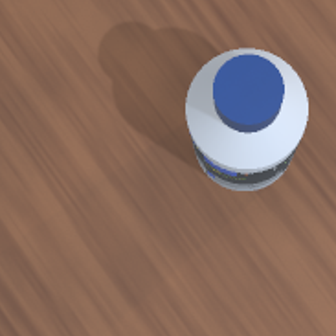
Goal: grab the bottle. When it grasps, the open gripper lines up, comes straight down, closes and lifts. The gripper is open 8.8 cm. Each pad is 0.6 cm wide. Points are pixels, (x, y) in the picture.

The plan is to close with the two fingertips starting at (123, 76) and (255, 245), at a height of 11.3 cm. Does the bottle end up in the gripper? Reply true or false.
false
